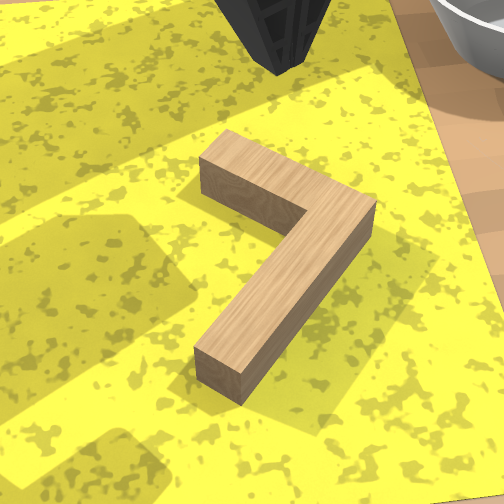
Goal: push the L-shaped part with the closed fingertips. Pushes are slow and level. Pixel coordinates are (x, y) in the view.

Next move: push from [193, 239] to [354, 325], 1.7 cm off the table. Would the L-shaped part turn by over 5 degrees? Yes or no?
Yes
